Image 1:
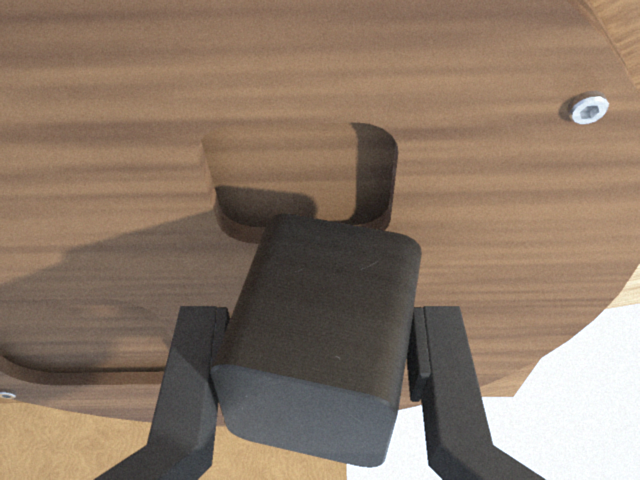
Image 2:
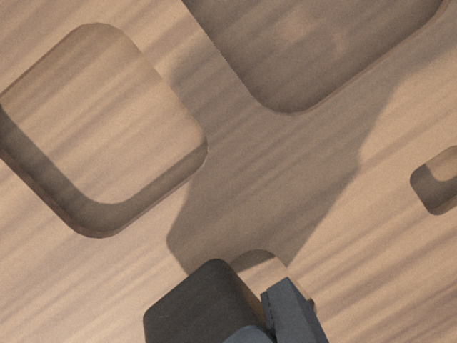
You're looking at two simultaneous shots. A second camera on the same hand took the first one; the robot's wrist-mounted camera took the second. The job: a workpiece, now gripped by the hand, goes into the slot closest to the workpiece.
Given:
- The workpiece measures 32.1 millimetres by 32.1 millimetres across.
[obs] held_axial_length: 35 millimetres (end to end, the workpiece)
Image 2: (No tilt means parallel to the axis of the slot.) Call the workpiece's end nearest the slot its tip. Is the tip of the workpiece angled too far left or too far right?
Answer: Too far left

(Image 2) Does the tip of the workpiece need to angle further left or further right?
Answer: Further right

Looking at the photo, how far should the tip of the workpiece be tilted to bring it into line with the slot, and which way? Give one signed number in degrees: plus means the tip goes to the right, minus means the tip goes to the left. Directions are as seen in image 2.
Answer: 14°

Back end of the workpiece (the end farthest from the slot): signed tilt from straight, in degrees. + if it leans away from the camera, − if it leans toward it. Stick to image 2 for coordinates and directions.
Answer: -2°

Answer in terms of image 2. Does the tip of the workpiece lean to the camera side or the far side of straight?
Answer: It leans to the far side, by 2°.

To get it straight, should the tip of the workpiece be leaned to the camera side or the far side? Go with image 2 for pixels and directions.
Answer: Lean it 2° to the camera side.

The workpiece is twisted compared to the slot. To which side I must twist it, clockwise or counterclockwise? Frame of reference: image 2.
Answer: Counterclockwise

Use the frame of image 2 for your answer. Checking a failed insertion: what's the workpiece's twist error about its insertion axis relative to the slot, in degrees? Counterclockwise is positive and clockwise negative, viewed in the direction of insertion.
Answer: -2°

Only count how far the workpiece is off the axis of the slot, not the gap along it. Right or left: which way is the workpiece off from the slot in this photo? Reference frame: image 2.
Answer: It's off to the left.

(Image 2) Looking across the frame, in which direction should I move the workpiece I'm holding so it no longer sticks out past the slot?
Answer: To the right.

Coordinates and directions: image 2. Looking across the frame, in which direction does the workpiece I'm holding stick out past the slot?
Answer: To the left.

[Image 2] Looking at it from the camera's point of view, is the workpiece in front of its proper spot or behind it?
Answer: front
